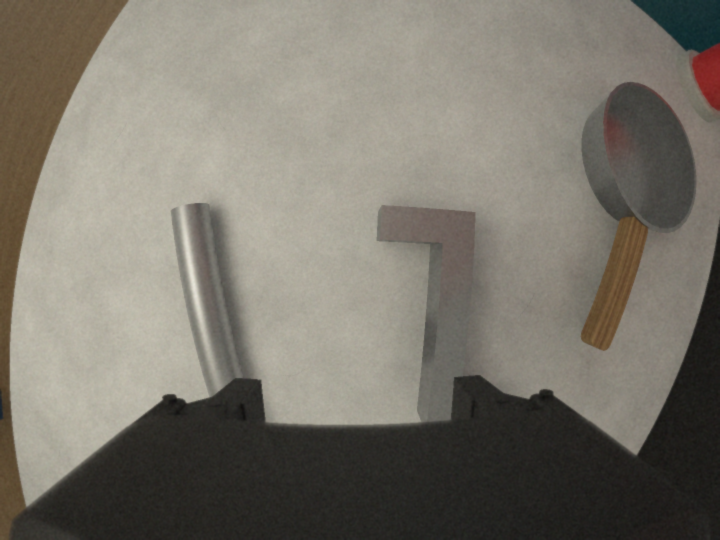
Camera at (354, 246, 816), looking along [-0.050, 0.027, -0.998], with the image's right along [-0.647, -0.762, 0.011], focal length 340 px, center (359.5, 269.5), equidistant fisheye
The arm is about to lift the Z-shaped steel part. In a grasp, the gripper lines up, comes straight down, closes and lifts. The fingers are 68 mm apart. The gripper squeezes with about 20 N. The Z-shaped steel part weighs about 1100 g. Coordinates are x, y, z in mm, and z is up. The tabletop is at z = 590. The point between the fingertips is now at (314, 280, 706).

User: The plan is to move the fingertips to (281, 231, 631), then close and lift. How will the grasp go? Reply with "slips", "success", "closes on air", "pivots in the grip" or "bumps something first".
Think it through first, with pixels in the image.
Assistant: Open fingertips: (402, 334) and (512, 328)
Their height above the table: 41 mm
Way in: clear.
Between the pads: nothing. They close 7 mm short of it.
Answer: closes on air

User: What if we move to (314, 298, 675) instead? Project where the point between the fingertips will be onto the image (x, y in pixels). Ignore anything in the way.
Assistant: (326, 395)

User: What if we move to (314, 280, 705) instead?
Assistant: (357, 401)

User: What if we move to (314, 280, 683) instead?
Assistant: (357, 380)

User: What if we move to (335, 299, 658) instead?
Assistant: (299, 353)
